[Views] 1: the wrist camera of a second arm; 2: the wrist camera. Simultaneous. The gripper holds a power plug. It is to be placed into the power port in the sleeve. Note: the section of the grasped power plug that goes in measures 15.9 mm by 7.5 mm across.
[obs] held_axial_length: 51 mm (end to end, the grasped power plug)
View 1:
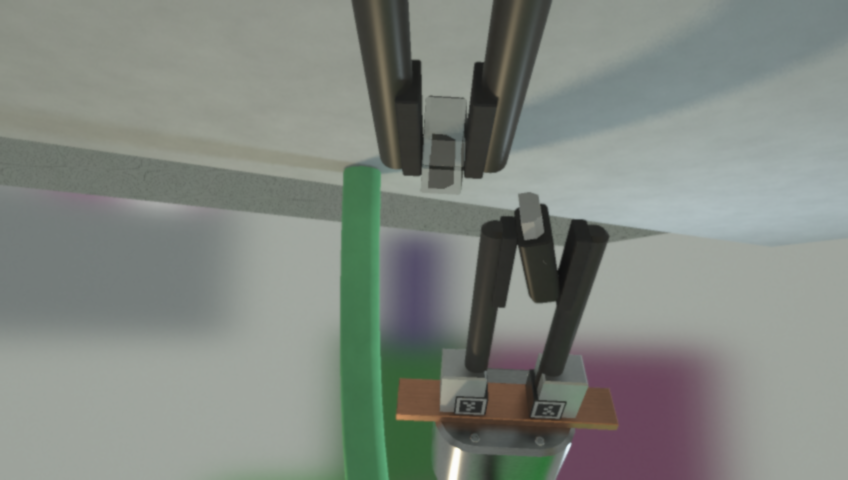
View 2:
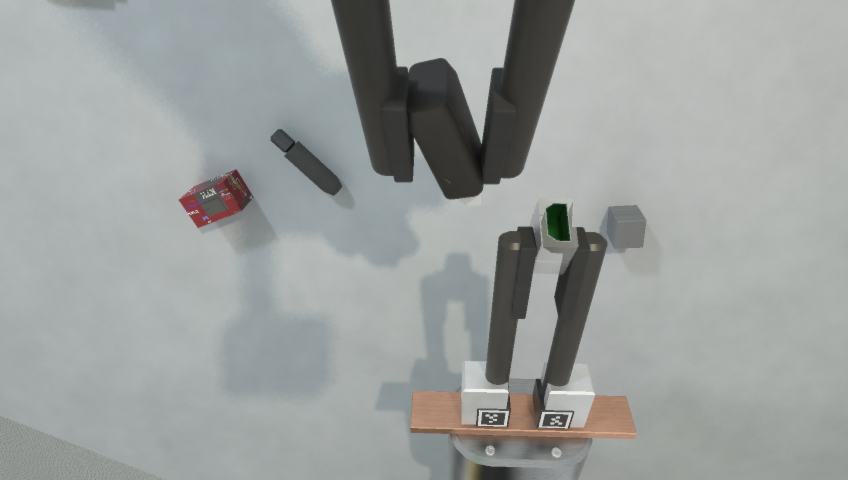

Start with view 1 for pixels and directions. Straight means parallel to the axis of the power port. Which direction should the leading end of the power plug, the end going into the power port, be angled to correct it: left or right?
right

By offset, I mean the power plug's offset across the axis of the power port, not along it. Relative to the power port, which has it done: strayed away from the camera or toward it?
away

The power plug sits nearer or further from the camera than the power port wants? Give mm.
Further, 7.7 mm.

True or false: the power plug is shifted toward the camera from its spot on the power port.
False

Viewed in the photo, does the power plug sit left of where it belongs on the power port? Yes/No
No

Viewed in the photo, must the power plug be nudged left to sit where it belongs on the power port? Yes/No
Yes
